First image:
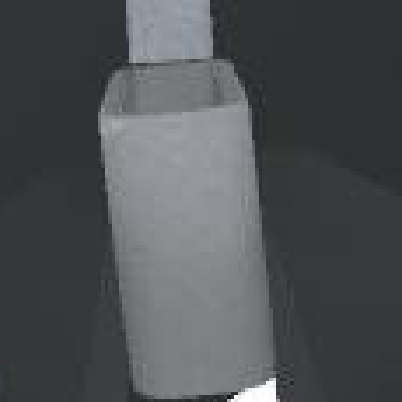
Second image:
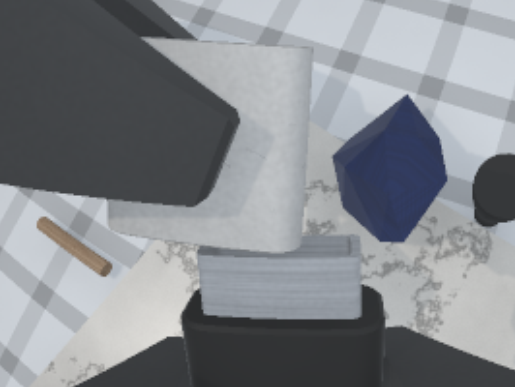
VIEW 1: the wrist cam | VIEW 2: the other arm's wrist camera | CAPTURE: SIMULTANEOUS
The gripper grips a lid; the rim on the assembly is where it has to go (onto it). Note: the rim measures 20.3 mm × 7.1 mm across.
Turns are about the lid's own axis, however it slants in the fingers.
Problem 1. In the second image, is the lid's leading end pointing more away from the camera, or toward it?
Away
